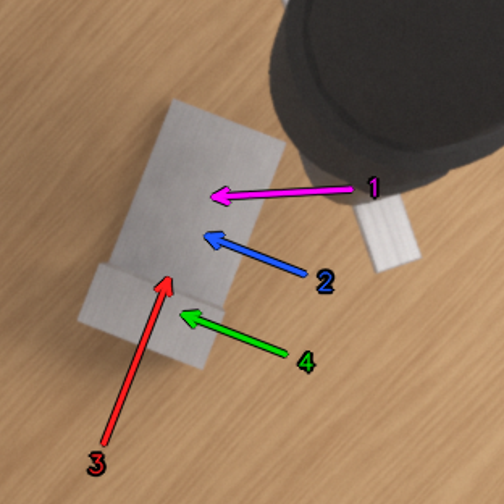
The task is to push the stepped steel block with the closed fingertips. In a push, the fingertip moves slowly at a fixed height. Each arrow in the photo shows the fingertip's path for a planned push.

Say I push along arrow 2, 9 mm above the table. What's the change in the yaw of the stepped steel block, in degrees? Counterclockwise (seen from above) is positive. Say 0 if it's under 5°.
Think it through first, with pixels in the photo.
The push goes from (304, 274) to (207, 236).
In the photo, it goes mostly left.
The center of mass is at (171, 267).
The push's line passes above the center of mass.
Pushing left, above the center of mass, turns it counterclockwise.
Answer: 24
